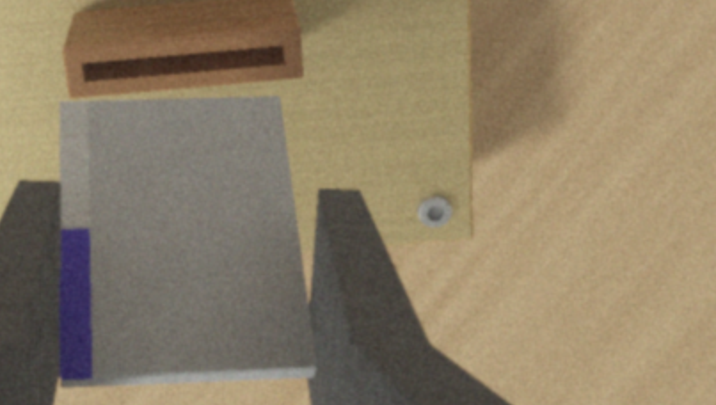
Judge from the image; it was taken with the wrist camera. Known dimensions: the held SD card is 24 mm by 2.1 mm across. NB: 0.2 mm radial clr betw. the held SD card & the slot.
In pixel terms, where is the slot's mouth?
[183, 63]

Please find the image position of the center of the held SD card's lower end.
[170, 103]

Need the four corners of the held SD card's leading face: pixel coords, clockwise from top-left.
[59, 100], [279, 94], [277, 106], [60, 111]

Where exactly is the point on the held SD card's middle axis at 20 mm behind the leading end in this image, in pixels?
[181, 265]

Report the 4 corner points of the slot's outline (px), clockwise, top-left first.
[81, 63], [284, 45], [285, 64], [83, 82]

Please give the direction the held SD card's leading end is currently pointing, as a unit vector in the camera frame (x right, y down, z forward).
[-0.07, -0.79, 0.61]

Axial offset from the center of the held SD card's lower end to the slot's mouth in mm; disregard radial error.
13 mm

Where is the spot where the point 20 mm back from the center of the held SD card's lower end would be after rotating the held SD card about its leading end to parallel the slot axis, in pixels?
[166, 183]

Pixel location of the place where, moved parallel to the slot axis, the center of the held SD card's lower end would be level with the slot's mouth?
[172, 61]

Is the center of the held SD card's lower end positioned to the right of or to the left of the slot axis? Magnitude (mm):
1 mm left

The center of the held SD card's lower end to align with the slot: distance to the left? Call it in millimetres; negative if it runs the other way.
-1

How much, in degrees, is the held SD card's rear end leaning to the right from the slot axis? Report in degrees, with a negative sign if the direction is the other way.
5

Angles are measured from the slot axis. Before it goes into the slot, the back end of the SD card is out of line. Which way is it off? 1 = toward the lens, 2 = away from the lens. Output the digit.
2

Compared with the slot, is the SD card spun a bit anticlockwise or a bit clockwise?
clockwise
